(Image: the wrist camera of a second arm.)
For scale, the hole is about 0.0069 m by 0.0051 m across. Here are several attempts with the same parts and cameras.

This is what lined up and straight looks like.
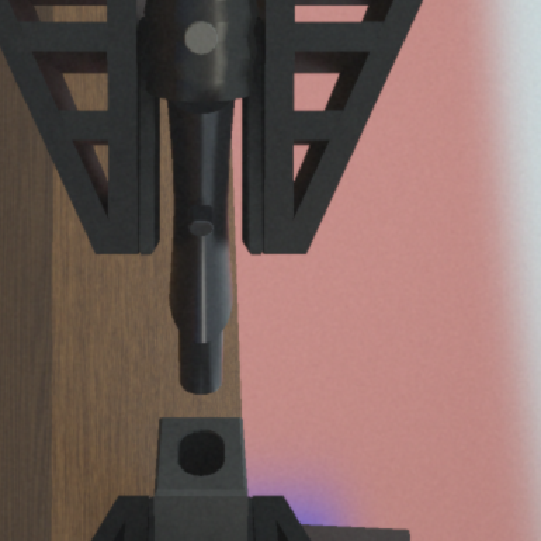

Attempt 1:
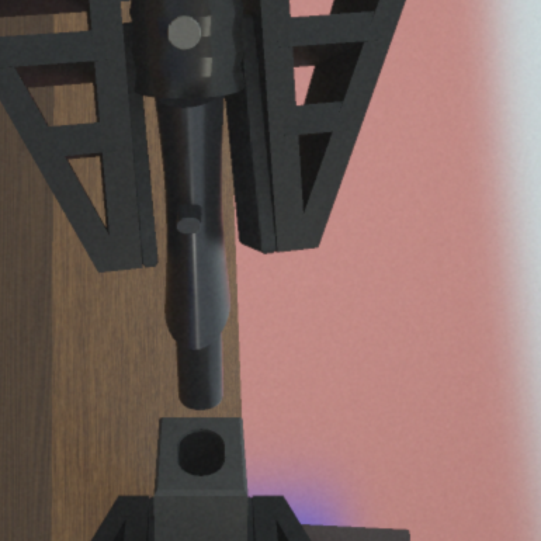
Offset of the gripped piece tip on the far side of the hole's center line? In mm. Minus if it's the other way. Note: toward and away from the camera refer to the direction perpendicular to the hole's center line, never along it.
-3
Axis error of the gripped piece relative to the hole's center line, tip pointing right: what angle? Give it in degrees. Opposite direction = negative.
+2
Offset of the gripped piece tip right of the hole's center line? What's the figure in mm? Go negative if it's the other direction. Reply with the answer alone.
0
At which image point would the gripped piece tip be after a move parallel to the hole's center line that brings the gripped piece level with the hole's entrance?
(201, 470)

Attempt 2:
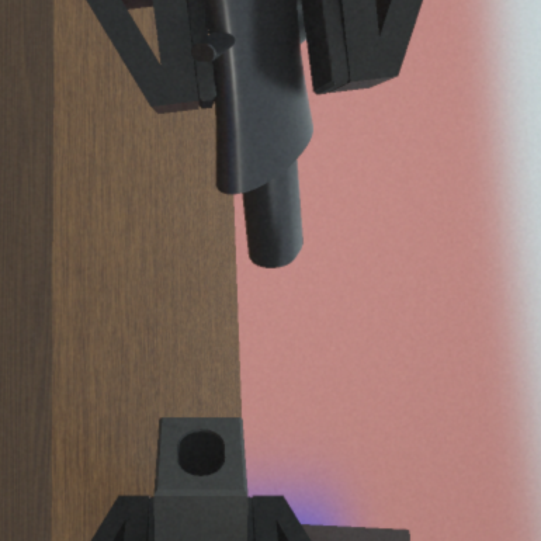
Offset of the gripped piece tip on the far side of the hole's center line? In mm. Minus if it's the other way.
-3
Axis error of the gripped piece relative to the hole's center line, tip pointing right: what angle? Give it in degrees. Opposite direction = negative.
+6
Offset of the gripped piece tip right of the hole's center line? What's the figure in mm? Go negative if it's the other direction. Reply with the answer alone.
+8
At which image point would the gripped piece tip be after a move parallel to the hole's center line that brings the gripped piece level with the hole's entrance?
(267, 471)

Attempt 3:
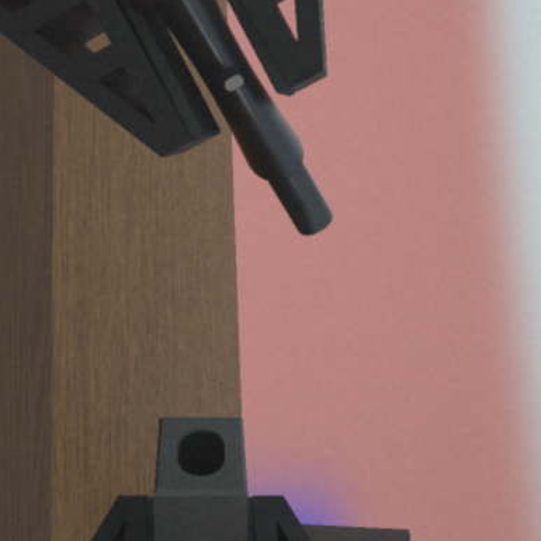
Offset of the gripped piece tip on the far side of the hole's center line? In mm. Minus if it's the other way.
+16
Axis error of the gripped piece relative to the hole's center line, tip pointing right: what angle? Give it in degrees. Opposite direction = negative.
+30
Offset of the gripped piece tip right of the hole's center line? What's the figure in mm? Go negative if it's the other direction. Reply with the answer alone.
+12
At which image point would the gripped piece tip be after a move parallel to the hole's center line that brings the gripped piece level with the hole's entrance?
(305, 368)

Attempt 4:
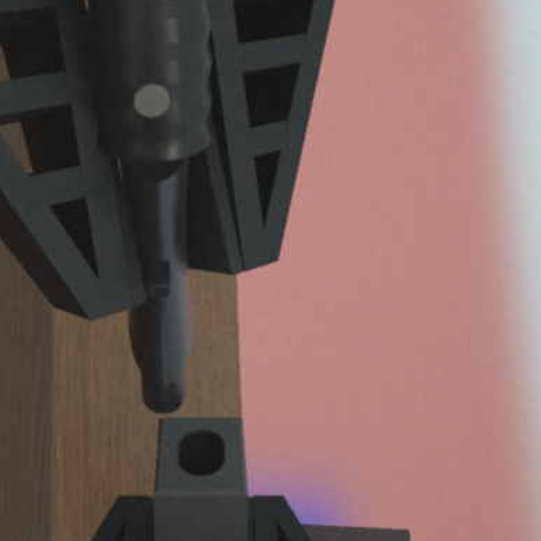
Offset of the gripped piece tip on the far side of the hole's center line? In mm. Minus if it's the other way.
0
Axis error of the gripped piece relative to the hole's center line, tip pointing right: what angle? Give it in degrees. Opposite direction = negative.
+1
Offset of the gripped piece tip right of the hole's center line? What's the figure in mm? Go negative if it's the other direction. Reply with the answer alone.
-4
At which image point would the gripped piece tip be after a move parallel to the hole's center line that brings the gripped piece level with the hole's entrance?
(164, 451)

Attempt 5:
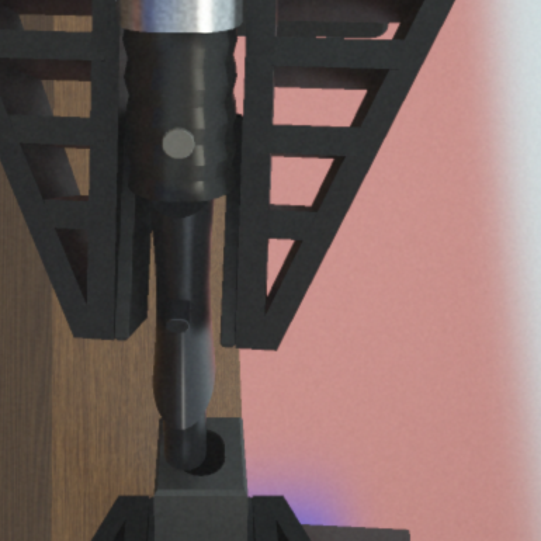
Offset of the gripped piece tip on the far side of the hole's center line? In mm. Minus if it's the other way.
-1
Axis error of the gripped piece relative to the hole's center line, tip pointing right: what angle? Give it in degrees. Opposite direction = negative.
0
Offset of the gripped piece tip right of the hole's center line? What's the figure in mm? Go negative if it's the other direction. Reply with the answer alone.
-2
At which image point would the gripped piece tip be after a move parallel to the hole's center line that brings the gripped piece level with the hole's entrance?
(185, 458)

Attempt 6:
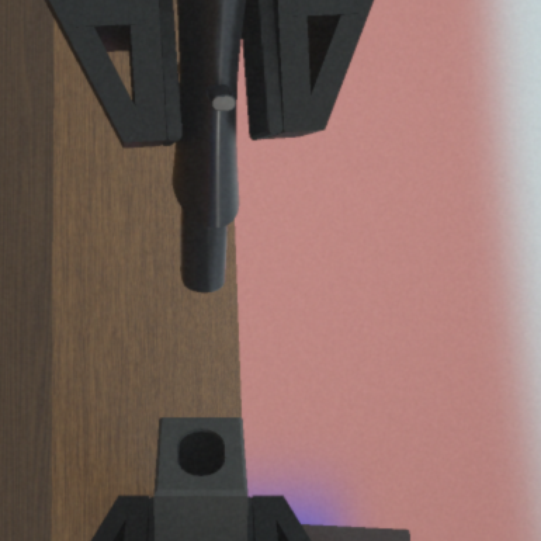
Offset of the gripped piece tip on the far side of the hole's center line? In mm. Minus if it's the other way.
+4
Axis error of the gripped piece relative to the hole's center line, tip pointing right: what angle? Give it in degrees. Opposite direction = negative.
-1
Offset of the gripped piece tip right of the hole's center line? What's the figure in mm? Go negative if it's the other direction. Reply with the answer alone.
0
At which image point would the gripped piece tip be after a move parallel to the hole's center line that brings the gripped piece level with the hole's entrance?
(202, 428)
